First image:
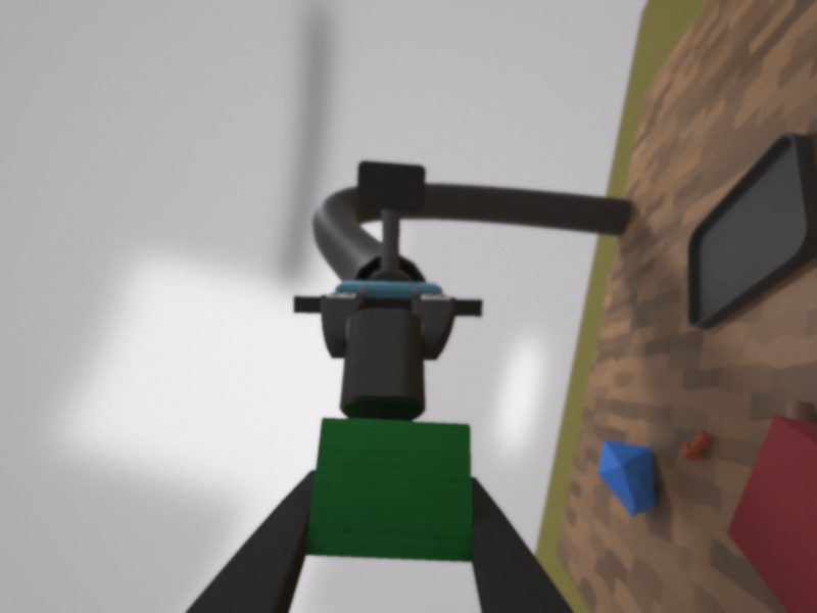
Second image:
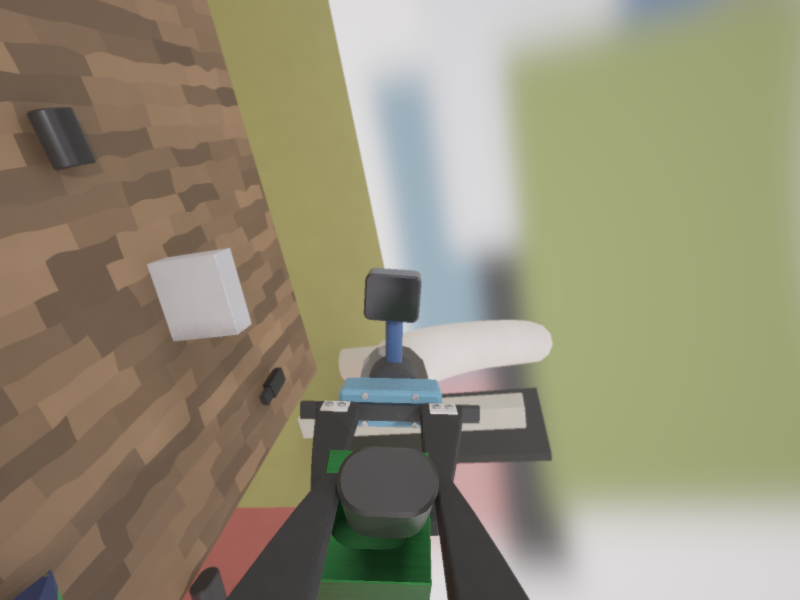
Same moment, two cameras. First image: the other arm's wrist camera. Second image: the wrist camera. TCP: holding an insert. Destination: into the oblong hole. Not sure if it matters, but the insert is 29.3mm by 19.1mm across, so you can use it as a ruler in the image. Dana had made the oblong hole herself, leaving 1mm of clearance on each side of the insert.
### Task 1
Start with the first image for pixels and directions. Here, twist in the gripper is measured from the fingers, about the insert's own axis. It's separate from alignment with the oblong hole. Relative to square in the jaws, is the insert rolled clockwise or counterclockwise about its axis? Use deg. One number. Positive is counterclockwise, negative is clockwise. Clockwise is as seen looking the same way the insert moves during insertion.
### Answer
0

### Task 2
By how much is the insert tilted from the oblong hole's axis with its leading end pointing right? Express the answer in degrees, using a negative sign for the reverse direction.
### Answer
2

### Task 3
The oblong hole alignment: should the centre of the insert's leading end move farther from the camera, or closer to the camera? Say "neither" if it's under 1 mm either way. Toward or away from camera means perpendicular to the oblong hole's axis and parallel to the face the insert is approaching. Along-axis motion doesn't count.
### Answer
neither

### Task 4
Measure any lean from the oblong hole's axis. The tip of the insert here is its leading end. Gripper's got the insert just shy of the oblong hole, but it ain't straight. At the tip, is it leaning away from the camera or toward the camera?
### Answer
Toward

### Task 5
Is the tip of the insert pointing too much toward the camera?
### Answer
Yes
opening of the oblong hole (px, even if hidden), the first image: [397, 436]
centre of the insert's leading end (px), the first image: [382, 412]
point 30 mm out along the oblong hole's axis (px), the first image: [401, 349]
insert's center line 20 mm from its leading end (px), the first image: [384, 360]
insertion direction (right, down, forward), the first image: [-0.04, 0.90, -0.43]
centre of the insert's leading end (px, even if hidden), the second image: [386, 507]
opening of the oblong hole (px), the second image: [372, 517]
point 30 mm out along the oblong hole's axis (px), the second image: [368, 475]
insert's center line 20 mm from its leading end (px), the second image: [387, 494]
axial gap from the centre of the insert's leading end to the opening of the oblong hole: 7.5 mm
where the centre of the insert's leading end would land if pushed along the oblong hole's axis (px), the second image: [387, 517]
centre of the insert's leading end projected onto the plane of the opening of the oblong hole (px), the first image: [381, 435]

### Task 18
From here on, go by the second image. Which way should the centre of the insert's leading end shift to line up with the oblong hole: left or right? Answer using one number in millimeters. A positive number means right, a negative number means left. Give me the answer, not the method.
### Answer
-5.4
